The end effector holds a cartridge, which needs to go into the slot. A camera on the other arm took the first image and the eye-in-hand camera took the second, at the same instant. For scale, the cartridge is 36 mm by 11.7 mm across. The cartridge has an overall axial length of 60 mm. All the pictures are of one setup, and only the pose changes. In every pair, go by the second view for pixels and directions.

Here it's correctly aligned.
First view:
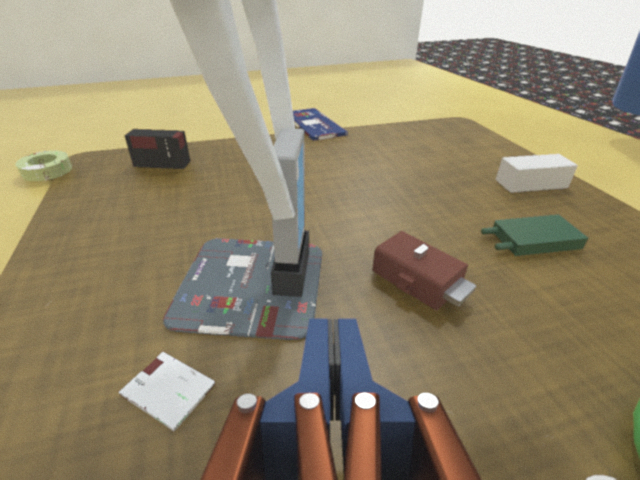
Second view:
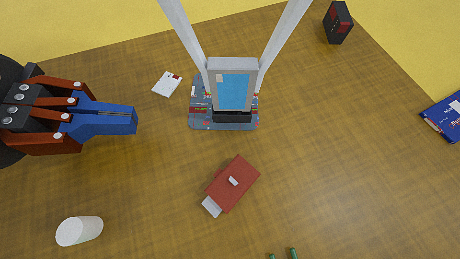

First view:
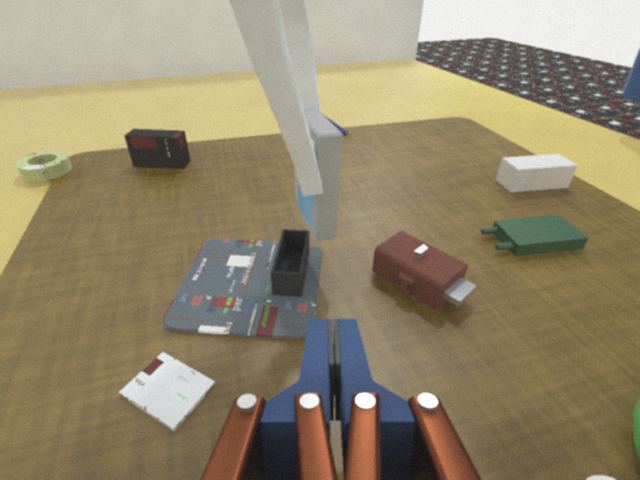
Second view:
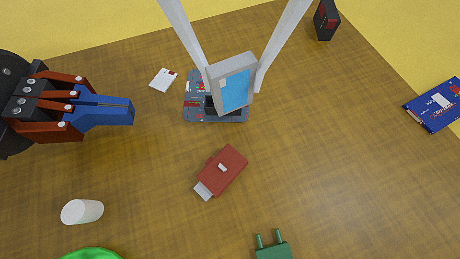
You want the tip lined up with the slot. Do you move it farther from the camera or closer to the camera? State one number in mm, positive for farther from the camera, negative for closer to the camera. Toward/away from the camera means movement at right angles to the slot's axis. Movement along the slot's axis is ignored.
13
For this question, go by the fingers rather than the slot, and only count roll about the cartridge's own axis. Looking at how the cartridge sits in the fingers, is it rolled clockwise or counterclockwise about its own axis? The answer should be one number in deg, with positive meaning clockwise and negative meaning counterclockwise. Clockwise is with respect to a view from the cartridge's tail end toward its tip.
-24.9
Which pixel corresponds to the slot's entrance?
(223, 101)
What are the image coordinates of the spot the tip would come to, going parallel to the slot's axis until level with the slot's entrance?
(233, 111)
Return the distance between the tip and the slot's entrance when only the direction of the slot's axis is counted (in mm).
12 mm

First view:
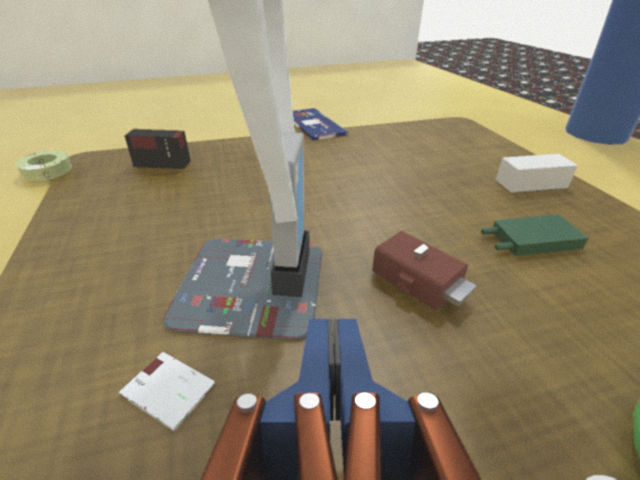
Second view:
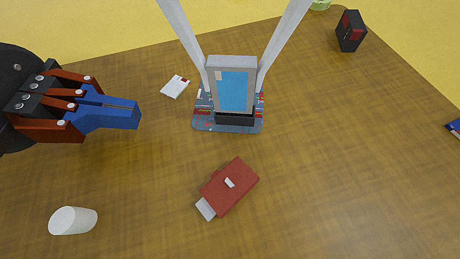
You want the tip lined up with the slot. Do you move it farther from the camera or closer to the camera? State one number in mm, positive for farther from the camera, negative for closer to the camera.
0
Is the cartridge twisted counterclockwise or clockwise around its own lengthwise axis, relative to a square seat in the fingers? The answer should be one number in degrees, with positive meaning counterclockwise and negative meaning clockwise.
-4.7
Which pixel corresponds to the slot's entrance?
(234, 110)
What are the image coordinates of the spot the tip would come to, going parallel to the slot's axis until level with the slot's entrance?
(234, 110)
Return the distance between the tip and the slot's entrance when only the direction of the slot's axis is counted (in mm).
3 mm

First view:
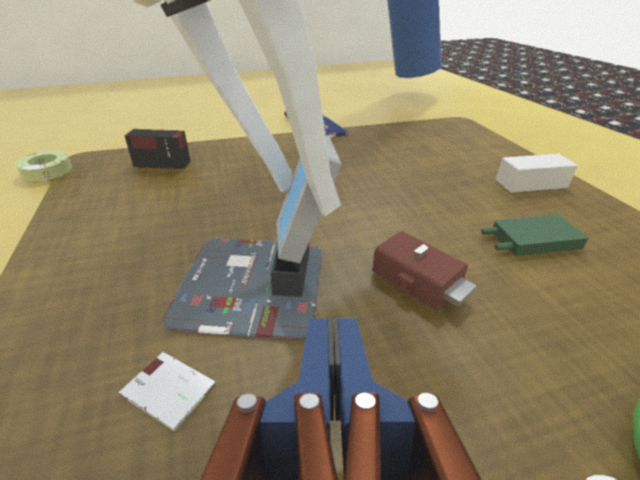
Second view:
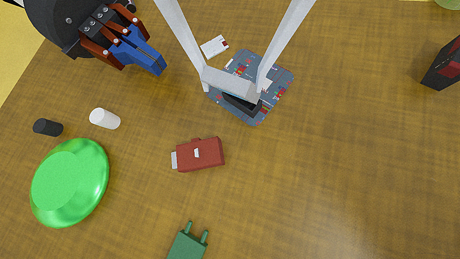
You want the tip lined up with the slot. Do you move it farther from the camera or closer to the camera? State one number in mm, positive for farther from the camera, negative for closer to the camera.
-1
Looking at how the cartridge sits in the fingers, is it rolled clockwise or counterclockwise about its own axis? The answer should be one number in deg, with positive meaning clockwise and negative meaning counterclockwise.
21.6
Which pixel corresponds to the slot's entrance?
(241, 96)
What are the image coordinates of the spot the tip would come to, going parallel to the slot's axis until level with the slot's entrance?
(243, 95)
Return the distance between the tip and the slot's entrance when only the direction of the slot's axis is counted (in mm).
4 mm

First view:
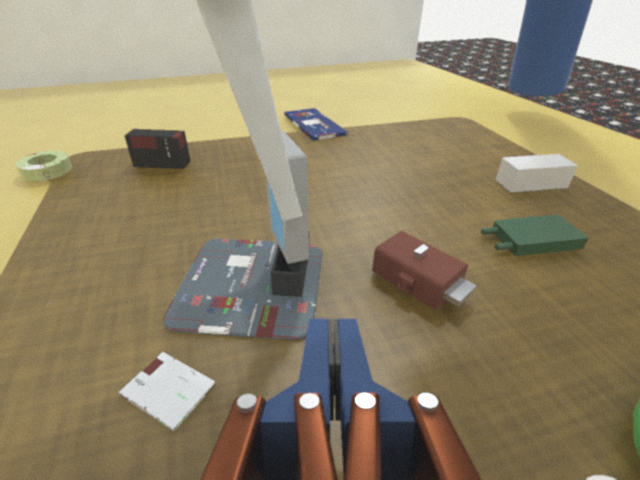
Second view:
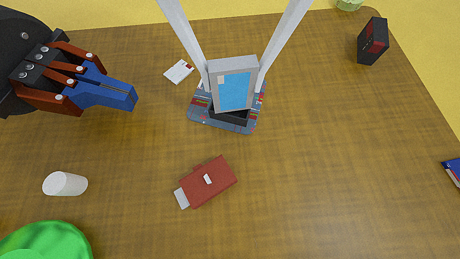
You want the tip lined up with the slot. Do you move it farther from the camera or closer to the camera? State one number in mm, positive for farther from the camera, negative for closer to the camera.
-1
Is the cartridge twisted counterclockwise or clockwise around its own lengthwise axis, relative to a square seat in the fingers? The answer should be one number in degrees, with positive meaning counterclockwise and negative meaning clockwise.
10.2
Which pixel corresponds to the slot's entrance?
(229, 108)
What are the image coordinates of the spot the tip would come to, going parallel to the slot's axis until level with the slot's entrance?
(232, 107)
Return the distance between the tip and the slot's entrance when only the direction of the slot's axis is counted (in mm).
2 mm

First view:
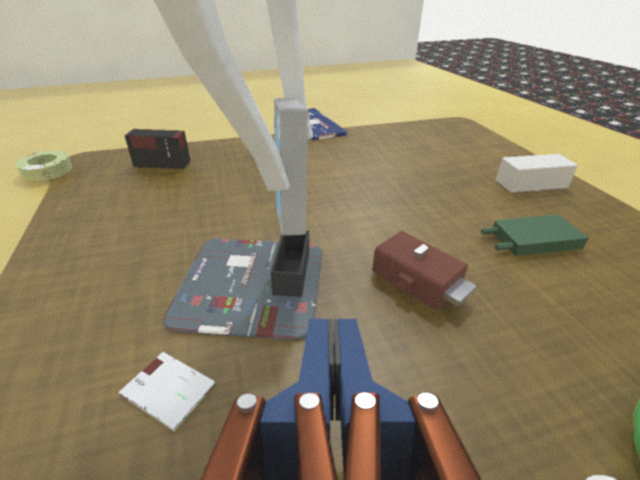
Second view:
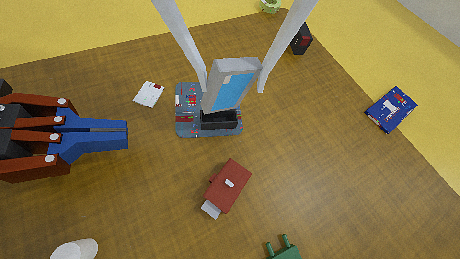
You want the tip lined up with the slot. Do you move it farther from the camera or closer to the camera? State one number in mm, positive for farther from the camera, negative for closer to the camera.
1
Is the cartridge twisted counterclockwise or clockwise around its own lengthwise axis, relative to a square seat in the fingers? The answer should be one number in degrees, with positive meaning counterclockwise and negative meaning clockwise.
23.1
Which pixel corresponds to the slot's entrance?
(219, 116)
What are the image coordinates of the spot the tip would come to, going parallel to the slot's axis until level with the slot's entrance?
(217, 116)
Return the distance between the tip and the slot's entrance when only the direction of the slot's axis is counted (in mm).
21 mm
